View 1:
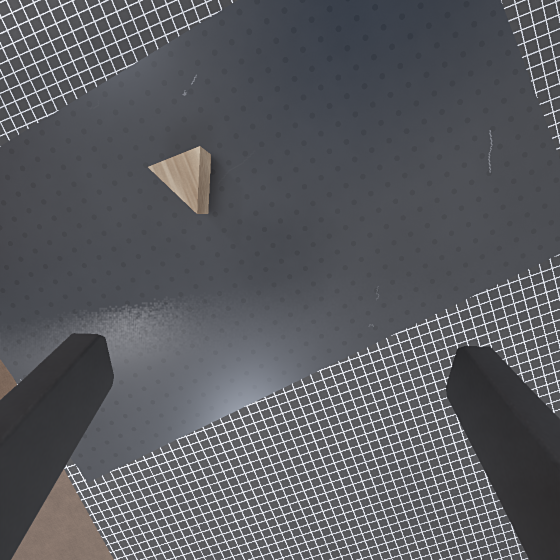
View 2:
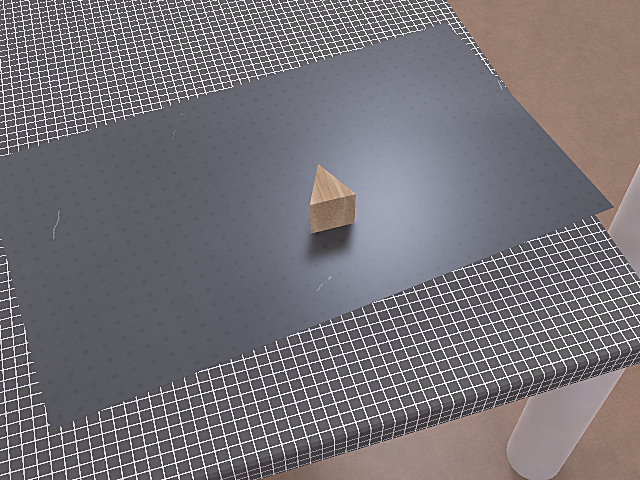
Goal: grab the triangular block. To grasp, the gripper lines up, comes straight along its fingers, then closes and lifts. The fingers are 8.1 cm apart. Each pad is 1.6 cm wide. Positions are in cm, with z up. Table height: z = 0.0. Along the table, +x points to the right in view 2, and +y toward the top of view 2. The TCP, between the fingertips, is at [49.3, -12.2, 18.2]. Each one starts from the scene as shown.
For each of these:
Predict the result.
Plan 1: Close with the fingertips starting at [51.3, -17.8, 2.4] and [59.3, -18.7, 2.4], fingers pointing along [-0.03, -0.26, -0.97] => It's held firmly, and lifts cleanly.
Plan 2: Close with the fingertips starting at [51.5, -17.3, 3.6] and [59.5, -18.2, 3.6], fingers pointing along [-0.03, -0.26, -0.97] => A finger catches its edge, and pushes it aside.
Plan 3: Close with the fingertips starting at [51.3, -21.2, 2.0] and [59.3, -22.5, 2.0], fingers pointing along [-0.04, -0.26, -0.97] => The fingers miss it, and close on air.
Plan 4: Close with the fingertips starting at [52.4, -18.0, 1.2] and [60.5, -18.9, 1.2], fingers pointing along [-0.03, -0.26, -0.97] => It's held firmly, and lifts cleanly.
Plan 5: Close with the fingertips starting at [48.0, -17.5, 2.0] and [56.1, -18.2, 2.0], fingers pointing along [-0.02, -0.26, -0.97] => A finger hits the triangular block on the way in.
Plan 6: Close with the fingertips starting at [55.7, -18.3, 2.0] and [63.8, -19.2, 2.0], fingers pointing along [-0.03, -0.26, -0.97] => A finger hits the triangular block on the way in.
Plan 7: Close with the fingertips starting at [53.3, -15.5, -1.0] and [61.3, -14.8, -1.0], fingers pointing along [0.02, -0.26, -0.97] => A finger hits the table on the way in.
